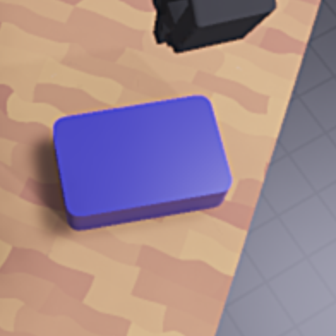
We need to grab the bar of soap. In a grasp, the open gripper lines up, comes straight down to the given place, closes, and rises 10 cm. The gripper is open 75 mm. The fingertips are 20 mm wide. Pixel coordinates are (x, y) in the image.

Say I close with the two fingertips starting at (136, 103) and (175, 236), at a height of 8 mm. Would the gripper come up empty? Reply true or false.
false
